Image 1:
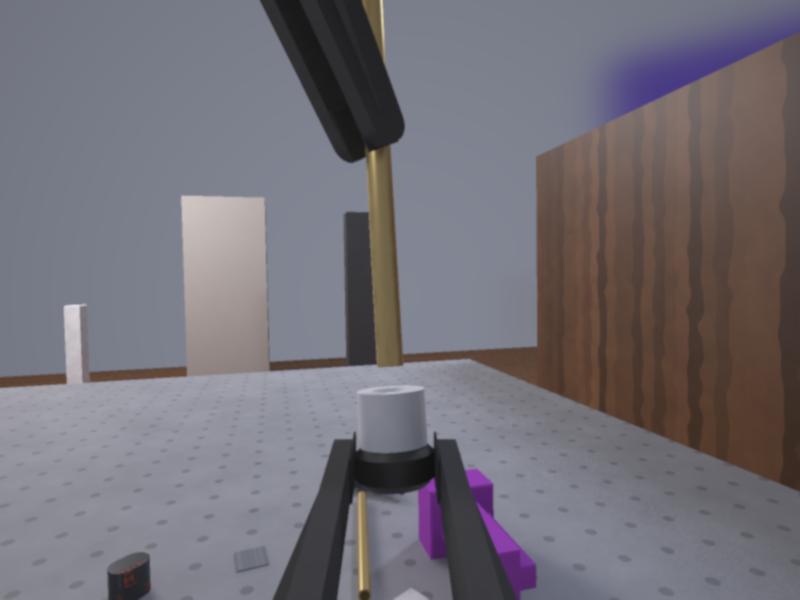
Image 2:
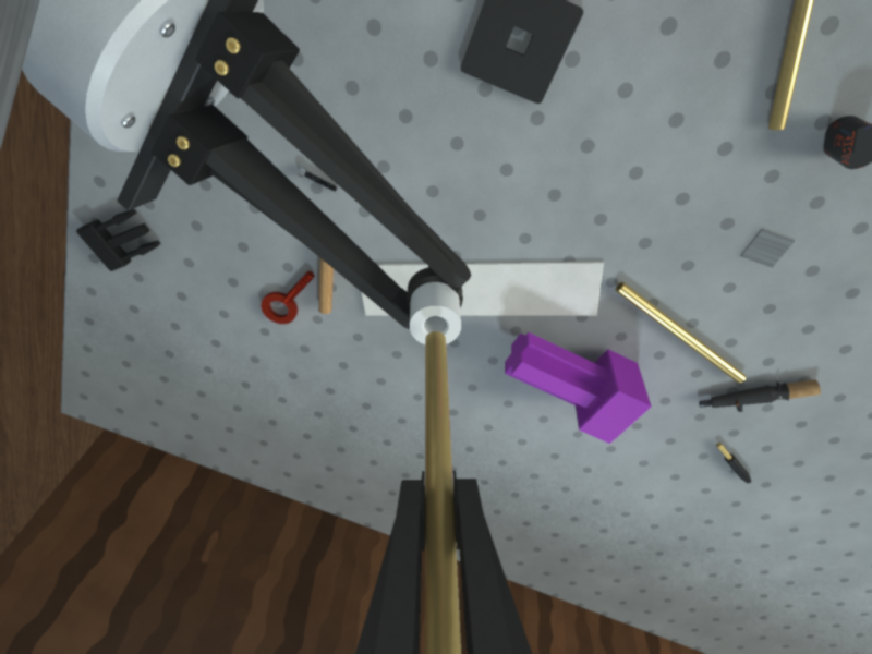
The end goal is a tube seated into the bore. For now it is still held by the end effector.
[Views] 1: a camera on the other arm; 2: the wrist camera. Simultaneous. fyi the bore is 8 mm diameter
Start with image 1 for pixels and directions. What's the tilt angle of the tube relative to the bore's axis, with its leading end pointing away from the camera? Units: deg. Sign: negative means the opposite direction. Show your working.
If it were straight, the tube would be seen about 86° from end-on
It's seen about 87° from end-on
Its tail end leans 87 - 86 = 1° further from the camera, so its leading end points nearer to the camera
So: -1
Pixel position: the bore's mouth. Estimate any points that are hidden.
(390, 389)
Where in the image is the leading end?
(390, 366)
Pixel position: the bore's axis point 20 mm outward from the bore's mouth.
(385, 314)
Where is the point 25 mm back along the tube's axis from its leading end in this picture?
(385, 273)
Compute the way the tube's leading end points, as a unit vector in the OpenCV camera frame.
[0.06, 0.99, -0.09]
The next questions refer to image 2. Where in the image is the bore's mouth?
(435, 326)
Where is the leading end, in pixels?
(435, 339)
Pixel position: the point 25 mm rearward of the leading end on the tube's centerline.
(436, 394)
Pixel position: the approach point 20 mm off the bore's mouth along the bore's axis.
(436, 366)
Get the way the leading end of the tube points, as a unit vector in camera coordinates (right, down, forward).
[-0.01, -0.63, 0.78]
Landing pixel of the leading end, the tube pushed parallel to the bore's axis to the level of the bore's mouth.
(435, 327)
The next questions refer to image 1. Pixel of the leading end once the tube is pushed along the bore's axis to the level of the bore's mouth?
(391, 389)
